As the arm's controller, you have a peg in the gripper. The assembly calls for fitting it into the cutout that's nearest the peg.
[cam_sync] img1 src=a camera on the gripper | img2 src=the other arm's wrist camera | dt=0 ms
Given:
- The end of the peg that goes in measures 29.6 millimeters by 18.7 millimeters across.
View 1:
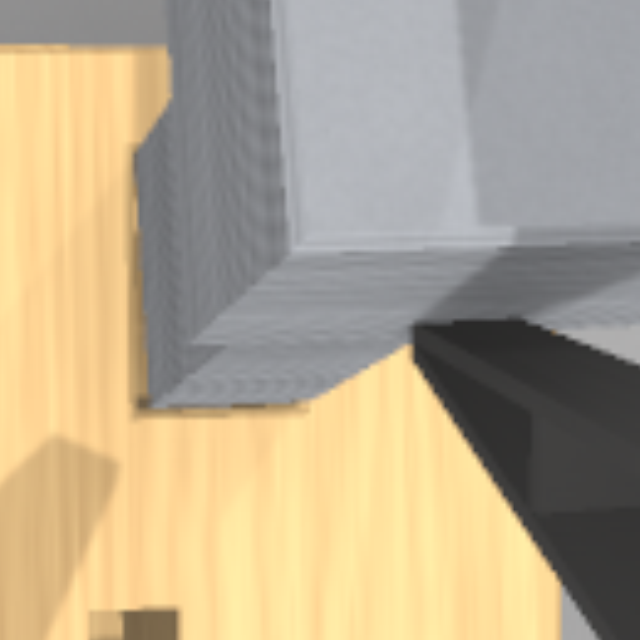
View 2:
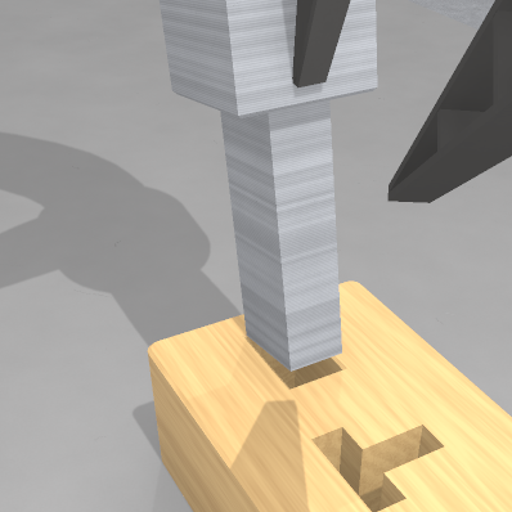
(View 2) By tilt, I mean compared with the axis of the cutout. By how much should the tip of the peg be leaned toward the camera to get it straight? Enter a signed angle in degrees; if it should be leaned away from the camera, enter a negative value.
-9.0°
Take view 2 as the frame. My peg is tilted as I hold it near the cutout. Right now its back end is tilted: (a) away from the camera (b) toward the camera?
a
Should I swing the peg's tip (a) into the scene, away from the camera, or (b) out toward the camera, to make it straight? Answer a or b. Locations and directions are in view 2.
a
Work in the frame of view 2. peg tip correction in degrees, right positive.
-4.9
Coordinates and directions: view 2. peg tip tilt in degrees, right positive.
4.9
